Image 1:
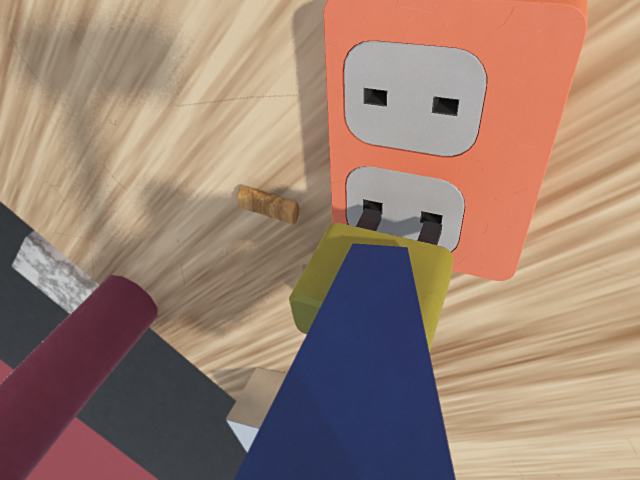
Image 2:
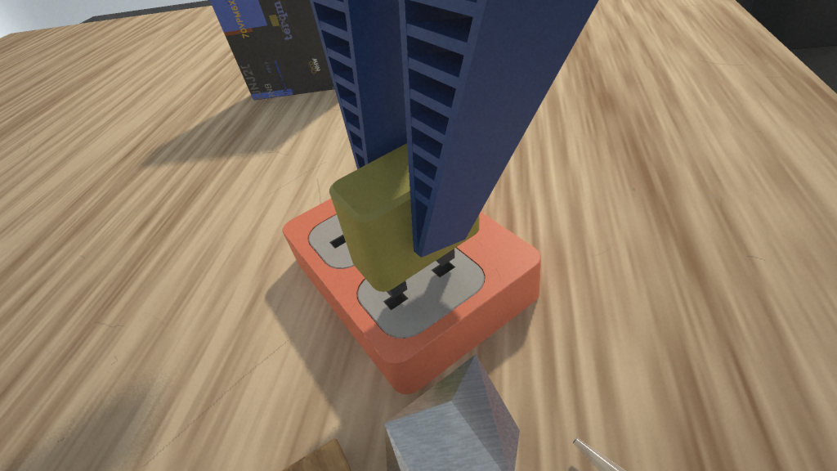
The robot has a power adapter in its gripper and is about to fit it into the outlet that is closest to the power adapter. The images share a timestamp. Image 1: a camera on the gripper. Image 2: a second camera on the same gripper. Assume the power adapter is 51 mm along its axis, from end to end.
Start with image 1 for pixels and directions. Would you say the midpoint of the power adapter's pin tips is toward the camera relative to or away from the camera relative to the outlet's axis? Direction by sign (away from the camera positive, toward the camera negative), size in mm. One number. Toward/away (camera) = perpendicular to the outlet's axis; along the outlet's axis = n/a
-0.5
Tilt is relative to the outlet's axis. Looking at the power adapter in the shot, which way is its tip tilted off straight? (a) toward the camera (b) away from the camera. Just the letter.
a
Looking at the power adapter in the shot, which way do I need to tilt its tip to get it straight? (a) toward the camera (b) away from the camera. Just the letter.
b
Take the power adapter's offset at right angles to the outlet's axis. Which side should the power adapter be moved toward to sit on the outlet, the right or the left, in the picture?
left
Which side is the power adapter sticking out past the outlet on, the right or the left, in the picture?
right
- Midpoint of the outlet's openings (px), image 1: (401, 212)
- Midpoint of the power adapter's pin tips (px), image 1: (402, 219)
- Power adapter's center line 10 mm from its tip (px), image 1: (394, 238)
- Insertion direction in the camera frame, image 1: [0.39, -0.60, 0.70]
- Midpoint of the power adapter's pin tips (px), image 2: (421, 275)
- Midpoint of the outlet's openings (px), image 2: (420, 284)
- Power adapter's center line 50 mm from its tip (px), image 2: (405, 169)
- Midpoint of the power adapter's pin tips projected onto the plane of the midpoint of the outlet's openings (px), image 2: (423, 281)
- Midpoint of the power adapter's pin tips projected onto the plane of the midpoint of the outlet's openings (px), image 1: (405, 213)
